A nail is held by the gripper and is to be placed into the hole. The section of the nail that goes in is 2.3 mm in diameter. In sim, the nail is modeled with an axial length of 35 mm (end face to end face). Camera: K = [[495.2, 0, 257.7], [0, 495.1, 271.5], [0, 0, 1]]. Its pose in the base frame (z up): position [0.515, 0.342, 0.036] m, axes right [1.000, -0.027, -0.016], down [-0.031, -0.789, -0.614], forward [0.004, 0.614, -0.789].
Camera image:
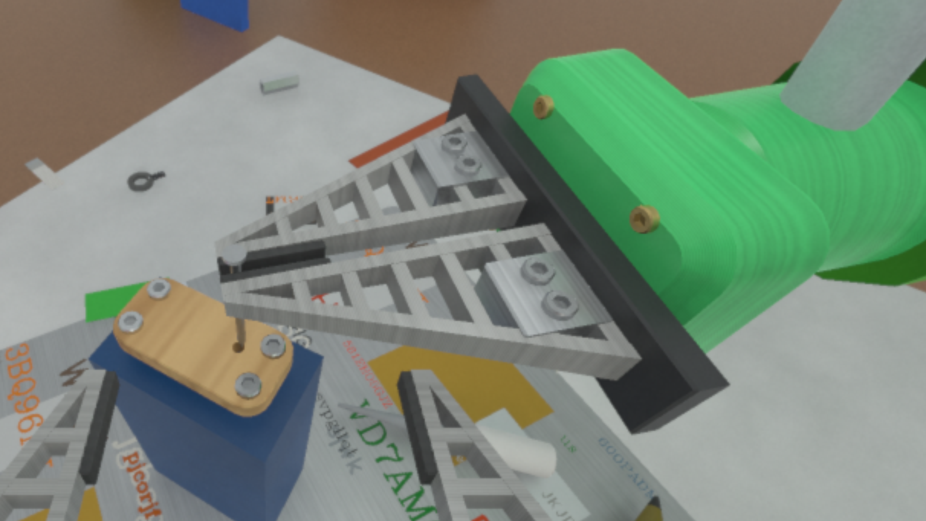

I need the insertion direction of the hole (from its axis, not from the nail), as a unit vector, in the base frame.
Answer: [0.00, 0.00, -1.00]

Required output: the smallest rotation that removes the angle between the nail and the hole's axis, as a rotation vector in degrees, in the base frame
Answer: [4, 0, 0]

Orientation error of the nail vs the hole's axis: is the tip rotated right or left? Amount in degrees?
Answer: right, 0.1°

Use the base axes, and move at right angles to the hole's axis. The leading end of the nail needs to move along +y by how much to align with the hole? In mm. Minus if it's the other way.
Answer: 0

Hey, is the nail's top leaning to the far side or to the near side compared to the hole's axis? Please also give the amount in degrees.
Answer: far side, 3.7°

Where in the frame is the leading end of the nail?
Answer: x=242, y=346

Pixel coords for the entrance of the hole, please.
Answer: x=238, y=347

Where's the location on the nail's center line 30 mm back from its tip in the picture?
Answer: x=235, y=269

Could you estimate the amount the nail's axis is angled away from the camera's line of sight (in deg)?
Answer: 33.0°

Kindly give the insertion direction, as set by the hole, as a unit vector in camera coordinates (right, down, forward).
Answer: [0.02, 0.61, 0.79]

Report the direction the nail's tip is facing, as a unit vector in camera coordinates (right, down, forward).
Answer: [0.02, 0.66, 0.75]

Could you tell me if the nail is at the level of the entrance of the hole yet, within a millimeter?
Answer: yes

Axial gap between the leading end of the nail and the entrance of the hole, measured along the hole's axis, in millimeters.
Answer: 0 mm

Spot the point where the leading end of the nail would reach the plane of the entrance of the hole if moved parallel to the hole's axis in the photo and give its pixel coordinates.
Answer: x=242, y=347

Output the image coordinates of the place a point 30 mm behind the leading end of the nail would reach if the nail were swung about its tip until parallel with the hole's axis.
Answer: x=236, y=276

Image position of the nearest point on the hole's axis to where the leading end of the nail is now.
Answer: x=238, y=347
